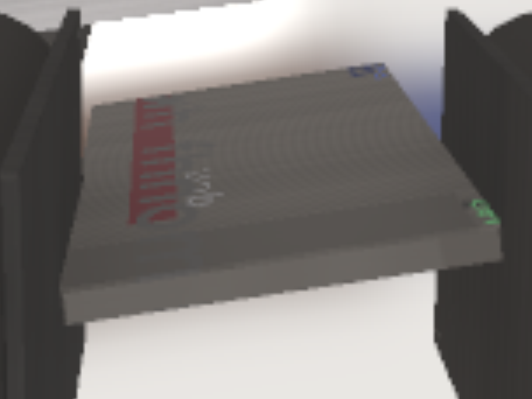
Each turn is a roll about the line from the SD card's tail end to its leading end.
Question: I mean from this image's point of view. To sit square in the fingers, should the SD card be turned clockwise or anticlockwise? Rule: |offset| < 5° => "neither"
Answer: Clockwise
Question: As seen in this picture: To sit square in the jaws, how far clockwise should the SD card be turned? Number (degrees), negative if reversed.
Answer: 8
